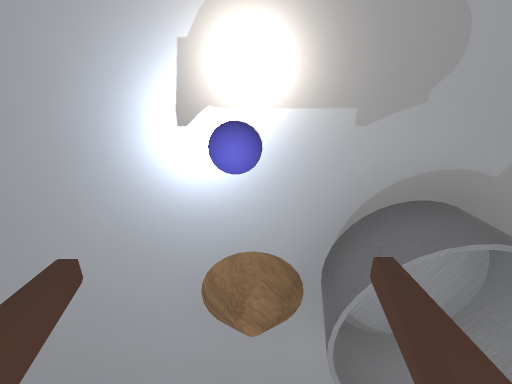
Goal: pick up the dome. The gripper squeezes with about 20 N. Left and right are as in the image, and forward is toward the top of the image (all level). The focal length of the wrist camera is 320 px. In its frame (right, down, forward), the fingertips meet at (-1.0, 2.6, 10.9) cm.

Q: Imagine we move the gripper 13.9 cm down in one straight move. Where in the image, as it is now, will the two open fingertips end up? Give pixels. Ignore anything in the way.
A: (173, 146) and (308, 145)

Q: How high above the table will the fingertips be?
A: -2.8 cm

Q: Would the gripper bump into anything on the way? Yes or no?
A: Yes
